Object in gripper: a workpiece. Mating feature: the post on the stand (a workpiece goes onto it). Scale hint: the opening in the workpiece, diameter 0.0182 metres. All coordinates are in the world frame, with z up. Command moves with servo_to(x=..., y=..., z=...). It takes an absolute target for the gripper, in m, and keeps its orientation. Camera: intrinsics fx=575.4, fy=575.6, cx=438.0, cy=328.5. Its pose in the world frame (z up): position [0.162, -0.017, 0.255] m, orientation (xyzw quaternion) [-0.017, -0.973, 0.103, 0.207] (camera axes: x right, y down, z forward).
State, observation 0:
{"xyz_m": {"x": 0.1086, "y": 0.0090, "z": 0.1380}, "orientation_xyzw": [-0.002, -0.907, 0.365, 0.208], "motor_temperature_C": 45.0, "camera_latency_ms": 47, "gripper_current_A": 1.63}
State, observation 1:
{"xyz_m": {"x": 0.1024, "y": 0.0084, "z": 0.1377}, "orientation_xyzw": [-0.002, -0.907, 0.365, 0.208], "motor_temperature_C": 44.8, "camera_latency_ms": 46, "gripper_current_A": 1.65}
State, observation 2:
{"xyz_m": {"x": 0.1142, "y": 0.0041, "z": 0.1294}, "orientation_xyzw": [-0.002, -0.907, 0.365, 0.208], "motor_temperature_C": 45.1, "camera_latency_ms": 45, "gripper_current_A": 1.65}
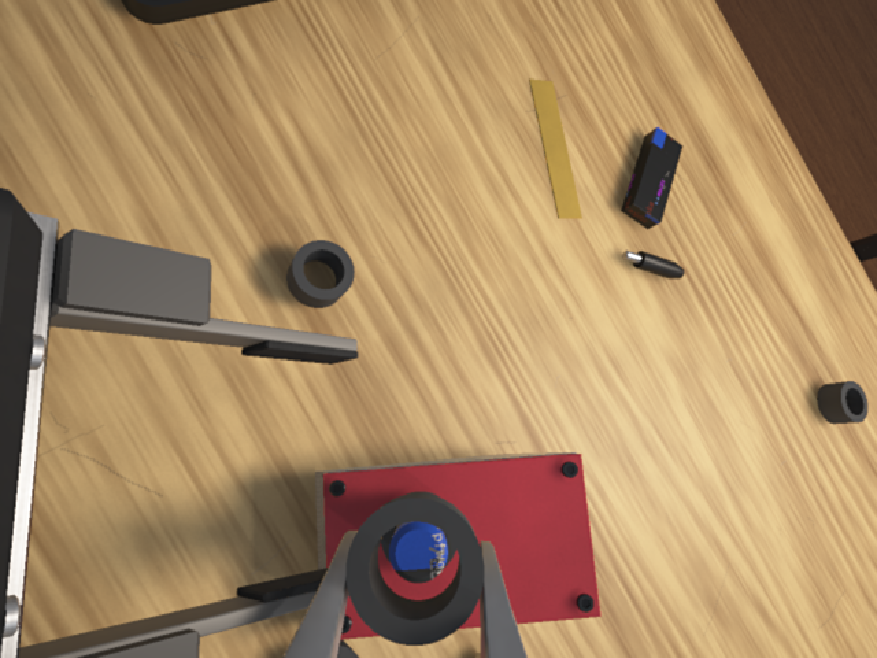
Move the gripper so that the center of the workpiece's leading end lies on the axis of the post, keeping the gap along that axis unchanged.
servo_to(x=0.1152, y=0.0106, z=0.1290)
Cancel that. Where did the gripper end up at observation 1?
{"x": 0.1024, "y": 0.0084, "z": 0.1377}
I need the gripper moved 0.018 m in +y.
servo_to(x=0.1142, y=0.0221, z=0.1294)
